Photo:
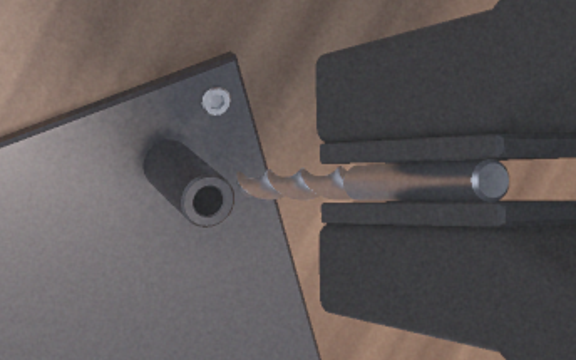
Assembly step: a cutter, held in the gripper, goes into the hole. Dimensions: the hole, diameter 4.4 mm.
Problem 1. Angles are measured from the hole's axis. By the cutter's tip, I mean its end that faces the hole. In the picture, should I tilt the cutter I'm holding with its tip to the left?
No
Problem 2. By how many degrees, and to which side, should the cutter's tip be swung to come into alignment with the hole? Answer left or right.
3 degrees, right
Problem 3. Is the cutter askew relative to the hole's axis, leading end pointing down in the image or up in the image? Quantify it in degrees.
down, 16°
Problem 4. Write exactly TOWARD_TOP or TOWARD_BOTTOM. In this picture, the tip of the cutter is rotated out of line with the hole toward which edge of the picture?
TOWARD_BOTTOM
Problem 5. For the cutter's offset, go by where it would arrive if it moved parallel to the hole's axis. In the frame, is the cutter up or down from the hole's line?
It's up from the line in the frame.
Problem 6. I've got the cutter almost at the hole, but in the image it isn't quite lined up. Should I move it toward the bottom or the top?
bottom
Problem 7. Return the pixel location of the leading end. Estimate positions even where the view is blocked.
(244, 184)
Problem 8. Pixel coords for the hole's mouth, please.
(208, 201)
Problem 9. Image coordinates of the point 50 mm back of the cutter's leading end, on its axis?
(435, 181)
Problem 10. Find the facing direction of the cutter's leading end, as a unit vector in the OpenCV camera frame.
[-0.22, 0.01, 0.98]
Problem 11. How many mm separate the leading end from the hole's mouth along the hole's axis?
9.0 mm
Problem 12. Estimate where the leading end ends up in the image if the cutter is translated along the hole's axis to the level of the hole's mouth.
(222, 167)
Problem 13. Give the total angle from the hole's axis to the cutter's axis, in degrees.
17°
